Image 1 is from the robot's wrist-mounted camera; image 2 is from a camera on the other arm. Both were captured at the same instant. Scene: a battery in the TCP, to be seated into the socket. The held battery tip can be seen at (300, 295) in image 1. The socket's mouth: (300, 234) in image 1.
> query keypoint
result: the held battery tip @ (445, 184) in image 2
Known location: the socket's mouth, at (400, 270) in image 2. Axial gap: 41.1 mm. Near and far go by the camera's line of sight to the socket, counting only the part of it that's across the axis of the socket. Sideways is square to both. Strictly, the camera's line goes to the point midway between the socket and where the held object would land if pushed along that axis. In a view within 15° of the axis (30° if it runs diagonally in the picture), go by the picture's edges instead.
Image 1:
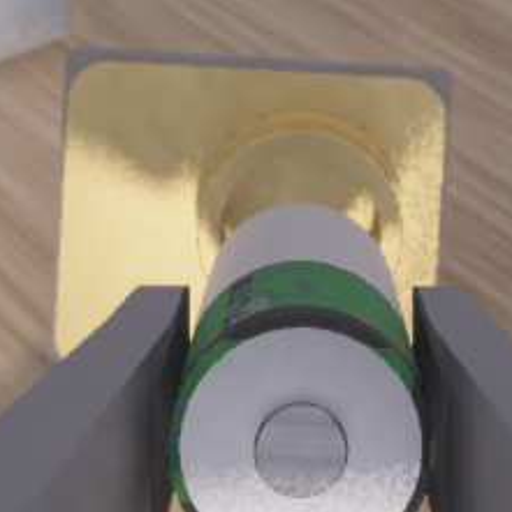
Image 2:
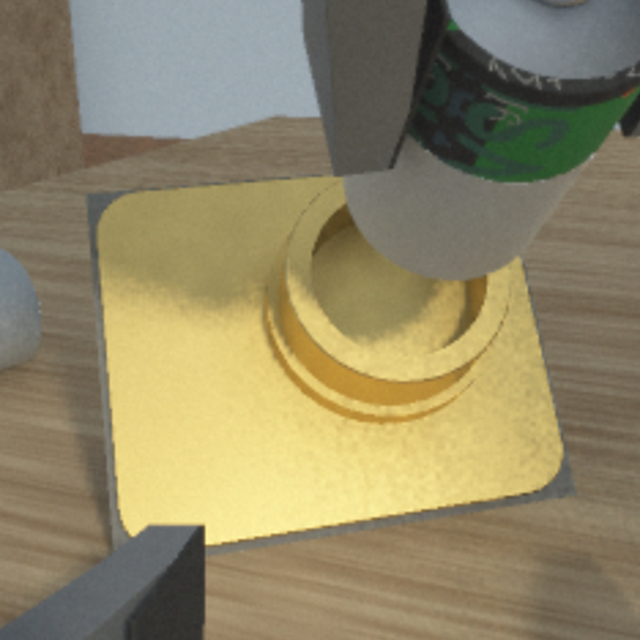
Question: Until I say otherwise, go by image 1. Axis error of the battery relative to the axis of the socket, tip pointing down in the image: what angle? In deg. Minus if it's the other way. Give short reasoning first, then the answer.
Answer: Tip at (300, 295)
50 mm back along its center line: (300, 411)
If it were straight, that would be at (299, 410)
The difference has a component of 1.0 px down in the image
At about 7.51 px/mm, that's 1.0 / 7.51 = 0.1 mm
Its back end leans asin(0.1 / 50) = 0° that way
=> 0
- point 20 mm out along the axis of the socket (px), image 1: (300, 259)
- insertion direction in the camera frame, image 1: [-0.01, -0.01, 1.00]
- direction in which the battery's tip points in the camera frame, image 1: [-0.01, -0.01, 1.00]
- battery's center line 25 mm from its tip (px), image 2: (481, 112)
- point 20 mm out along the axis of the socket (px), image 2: (419, 231)
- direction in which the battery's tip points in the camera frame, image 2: [-0.21, 0.41, 0.88]
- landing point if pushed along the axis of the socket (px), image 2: (401, 273)
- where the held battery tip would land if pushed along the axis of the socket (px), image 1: (300, 237)
